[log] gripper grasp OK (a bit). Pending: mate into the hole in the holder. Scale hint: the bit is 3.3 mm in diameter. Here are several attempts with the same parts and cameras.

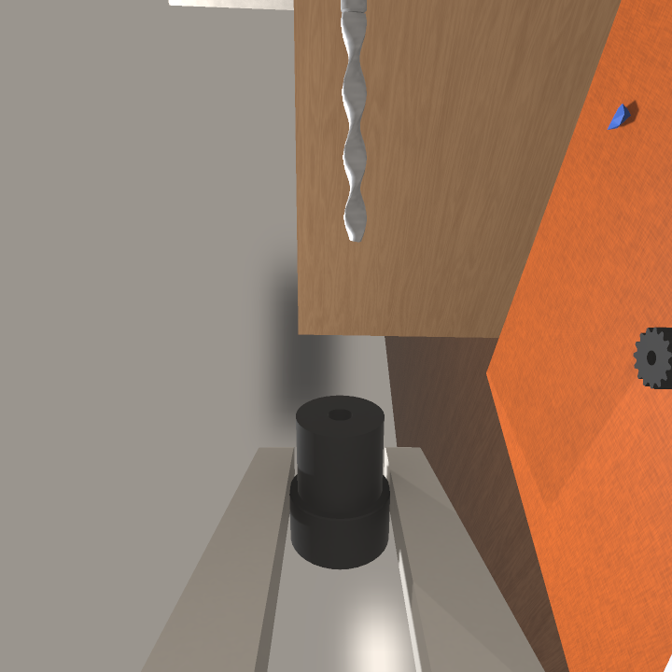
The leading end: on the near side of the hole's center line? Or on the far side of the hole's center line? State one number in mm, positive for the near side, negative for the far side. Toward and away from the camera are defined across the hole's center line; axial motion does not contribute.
+1.4
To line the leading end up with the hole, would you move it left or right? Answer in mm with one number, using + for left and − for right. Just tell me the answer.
+2.2
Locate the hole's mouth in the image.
[340, 414]

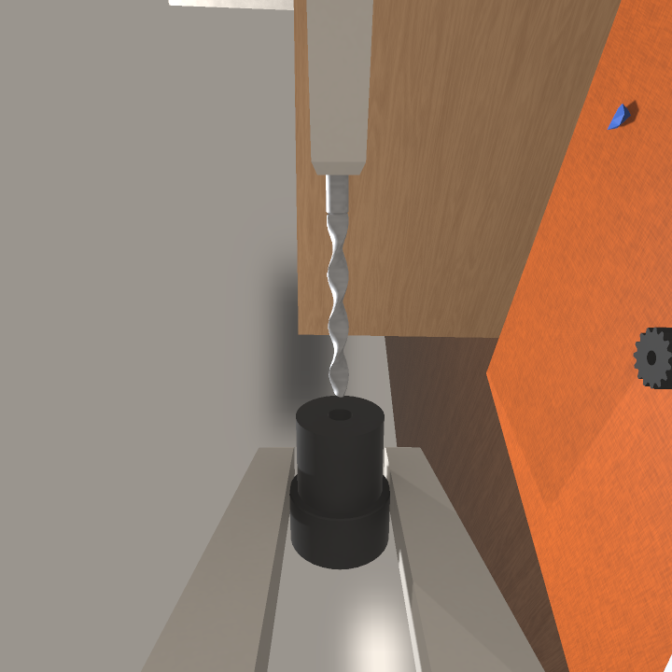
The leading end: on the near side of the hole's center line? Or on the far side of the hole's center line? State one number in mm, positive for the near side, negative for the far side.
0.0
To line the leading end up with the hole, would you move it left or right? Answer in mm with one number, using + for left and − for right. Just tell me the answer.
-0.2
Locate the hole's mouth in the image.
[340, 414]

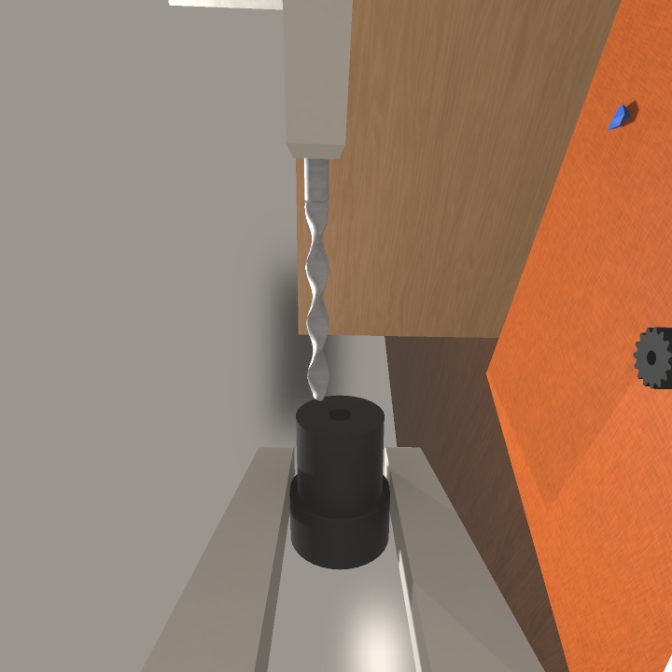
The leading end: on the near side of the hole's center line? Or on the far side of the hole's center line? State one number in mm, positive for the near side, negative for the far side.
+5.8
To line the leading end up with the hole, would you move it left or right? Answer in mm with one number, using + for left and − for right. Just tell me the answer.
-3.5
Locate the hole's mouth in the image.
[340, 414]

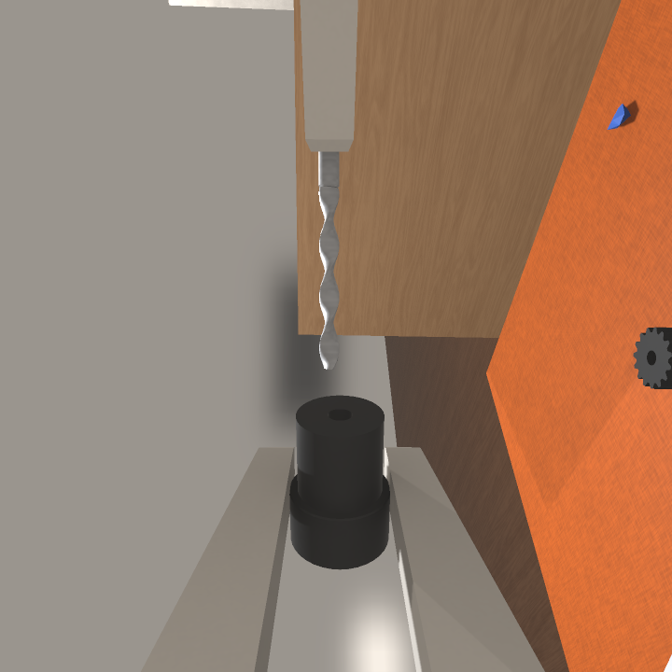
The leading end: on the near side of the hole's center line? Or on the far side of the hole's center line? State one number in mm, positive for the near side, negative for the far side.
+0.2
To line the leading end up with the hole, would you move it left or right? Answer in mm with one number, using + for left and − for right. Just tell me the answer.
-1.8
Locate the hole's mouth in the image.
[340, 414]

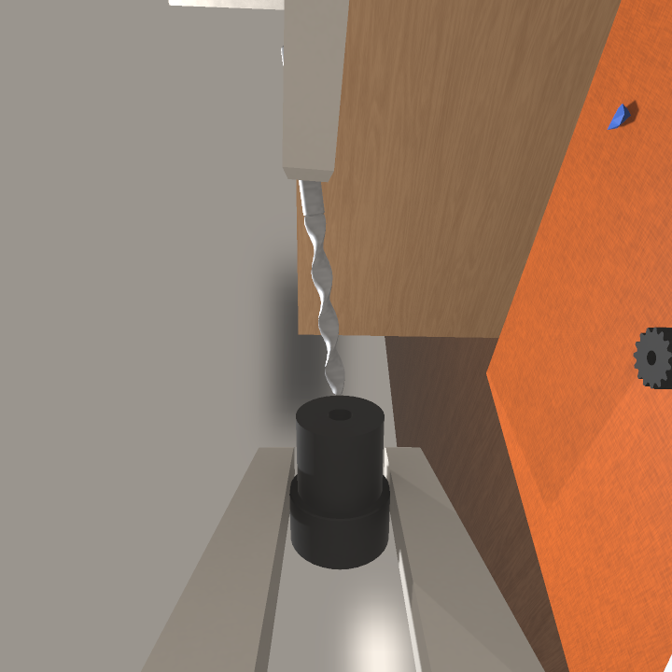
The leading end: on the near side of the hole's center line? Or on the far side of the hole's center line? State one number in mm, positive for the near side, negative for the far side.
-1.3
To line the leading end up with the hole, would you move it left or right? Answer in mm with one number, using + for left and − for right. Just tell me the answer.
-0.5
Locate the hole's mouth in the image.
[340, 414]

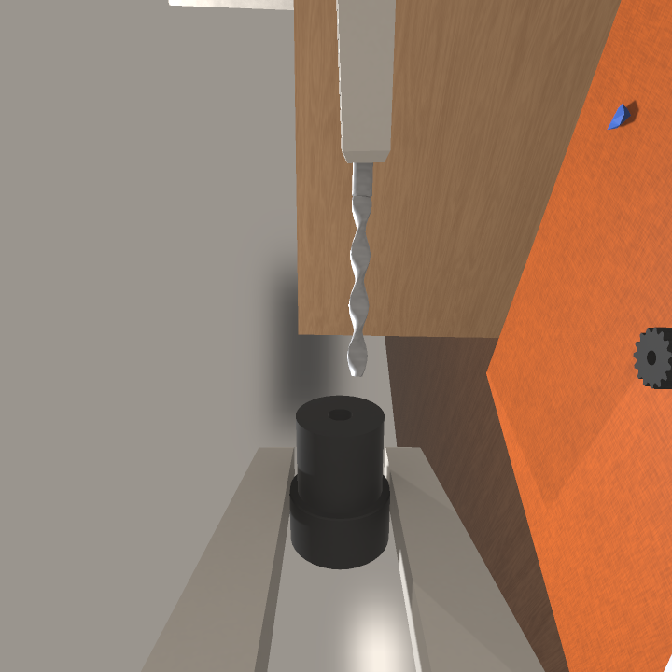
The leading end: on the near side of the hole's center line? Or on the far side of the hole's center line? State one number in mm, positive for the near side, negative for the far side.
+0.2
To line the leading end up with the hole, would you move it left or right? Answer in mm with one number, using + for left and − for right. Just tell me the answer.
+2.7
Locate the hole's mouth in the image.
[340, 414]

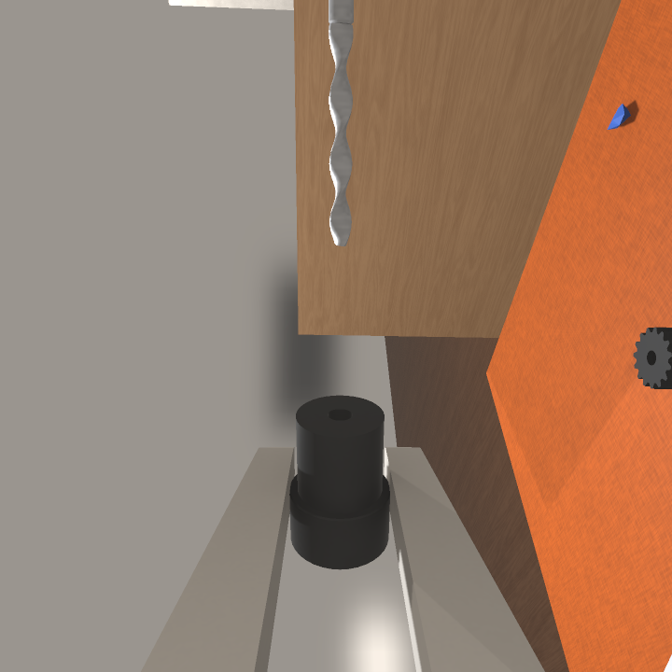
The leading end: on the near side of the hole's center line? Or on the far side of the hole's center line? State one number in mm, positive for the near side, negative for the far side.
0.0
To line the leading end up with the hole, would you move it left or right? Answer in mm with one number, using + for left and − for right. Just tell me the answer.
0.0
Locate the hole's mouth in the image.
[340, 414]

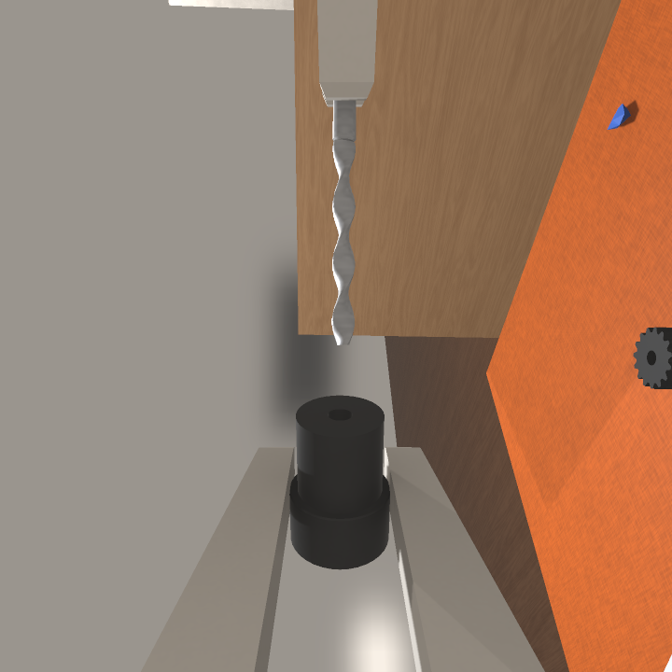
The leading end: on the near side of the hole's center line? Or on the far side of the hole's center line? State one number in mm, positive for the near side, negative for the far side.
+8.5
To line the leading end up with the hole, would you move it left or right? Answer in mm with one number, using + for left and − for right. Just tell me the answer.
+0.4
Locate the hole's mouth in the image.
[340, 414]
